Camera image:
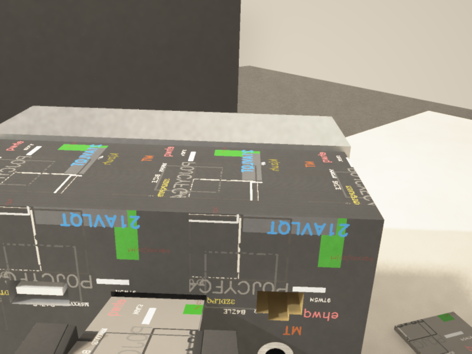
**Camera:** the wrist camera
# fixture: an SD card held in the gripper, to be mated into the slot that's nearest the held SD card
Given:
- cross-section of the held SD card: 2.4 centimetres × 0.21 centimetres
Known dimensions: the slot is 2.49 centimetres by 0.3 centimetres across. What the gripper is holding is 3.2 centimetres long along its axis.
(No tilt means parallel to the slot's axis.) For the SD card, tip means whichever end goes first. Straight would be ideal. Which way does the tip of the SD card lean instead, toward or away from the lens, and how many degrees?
Away from the lens, 16.2°
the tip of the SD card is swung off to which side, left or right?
right
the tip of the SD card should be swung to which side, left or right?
left
